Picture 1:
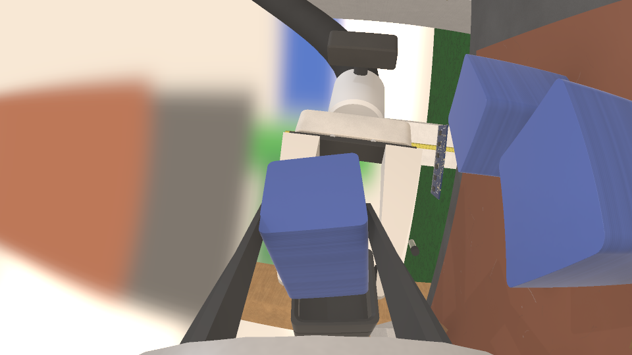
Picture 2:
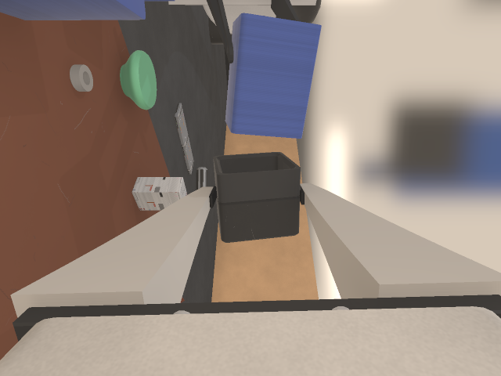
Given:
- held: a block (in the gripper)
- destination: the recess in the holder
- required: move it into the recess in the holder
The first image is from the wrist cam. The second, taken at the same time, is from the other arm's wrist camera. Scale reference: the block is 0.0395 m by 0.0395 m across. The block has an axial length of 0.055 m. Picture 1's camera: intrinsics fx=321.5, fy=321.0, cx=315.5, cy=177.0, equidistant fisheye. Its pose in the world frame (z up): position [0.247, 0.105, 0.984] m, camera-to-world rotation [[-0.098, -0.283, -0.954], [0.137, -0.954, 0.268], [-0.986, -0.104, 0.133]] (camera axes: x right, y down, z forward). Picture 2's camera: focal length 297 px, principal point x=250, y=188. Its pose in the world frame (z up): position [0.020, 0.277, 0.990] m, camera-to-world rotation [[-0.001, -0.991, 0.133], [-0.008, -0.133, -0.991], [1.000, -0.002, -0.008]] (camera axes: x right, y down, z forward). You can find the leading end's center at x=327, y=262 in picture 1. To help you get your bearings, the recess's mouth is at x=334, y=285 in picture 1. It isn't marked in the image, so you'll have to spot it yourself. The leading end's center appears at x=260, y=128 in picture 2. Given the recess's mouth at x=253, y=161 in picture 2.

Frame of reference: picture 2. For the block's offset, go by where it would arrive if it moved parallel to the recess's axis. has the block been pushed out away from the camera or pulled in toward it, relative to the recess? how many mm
pulled in toward the camera, 3.0 mm
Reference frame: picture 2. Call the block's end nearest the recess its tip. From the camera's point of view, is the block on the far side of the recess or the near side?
The near side
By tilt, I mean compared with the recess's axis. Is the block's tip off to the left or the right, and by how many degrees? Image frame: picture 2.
The left, 8°
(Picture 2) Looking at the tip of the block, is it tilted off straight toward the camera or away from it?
Away
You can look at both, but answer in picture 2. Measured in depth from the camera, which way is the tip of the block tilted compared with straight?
Away from the camera
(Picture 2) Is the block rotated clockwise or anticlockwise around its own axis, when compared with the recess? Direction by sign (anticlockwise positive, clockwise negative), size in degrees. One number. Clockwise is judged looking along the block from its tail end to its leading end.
0
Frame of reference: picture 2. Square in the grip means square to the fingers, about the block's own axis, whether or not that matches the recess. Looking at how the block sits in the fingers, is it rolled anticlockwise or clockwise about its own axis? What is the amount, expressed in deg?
0°
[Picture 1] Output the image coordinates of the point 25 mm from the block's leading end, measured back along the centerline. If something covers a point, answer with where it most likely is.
x=321, y=234
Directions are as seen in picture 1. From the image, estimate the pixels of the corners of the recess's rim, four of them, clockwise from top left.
x=299, y=254, x=366, y=254, x=372, y=317, x=297, y=318
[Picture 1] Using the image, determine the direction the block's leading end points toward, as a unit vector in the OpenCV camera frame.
[0.13, 0.72, 0.68]
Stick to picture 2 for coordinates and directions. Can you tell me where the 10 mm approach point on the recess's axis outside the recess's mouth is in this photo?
x=252, y=145
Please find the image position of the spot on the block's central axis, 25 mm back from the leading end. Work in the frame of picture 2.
x=266, y=84
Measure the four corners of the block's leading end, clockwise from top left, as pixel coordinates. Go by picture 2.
x=224, y=120, x=283, y=125, x=303, y=139, x=231, y=133
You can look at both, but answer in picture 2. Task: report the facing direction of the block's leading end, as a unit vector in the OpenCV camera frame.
[-0.11, 0.92, 0.37]
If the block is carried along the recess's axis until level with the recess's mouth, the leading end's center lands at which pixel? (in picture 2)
x=261, y=162
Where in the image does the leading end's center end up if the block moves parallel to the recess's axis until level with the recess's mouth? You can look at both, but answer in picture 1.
x=326, y=279
